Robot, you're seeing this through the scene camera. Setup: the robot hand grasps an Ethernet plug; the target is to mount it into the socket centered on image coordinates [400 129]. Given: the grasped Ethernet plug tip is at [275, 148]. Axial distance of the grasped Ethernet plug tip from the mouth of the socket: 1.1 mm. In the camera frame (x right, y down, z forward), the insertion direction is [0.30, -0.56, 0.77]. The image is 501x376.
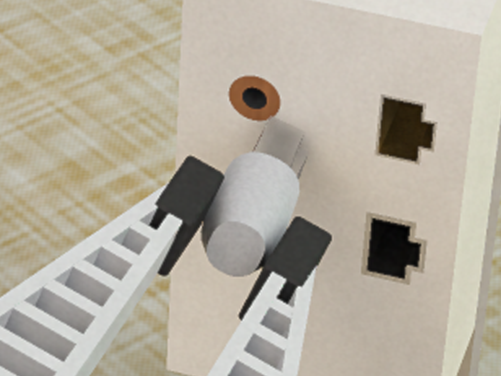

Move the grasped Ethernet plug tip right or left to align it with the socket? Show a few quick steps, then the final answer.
Leading end at [275, 148], socket at [400, 129]
Gap along the axis ≈ 1.1 mm
Pushed straight in, it lands at [276, 145]
Its miss has a component of 105.1 px left
Scale that way ≈ 5.81 px/mm
Offset = 105.1 / 5.81 = 18.1 mm
Answer: right

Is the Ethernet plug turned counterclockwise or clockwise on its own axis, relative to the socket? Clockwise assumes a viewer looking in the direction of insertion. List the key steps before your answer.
Across its leading end, its midline runs from [252, 137] to [297, 159]
Matched to the socket, that would run from [250, 144] to [299, 152]
So it's rolled about 18° clockwise
Answer: clockwise

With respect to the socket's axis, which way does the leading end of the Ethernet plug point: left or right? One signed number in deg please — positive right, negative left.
-3

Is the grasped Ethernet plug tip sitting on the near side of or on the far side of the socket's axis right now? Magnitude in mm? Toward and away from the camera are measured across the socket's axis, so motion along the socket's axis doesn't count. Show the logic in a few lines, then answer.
Leading end at [275, 148], socket at [400, 129]
Gap along the axis ≈ 1.1 mm
Pushed straight in, it lands at [276, 145]
Its miss has a component of 66.7 px to the far side
Scale that way ≈ 4.57 px/mm
Offset = 66.7 / 4.57 = 14.6 mm
Answer: far side, 14.6 mm

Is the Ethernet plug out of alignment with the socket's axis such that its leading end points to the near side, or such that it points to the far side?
far side

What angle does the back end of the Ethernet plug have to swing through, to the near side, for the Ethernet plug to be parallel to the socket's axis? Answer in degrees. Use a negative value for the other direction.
-8

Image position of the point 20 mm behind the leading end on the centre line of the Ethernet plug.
[253, 204]

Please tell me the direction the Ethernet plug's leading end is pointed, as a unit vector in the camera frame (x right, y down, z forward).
[0.21, -0.47, 0.86]

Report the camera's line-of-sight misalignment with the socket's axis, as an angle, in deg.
37°
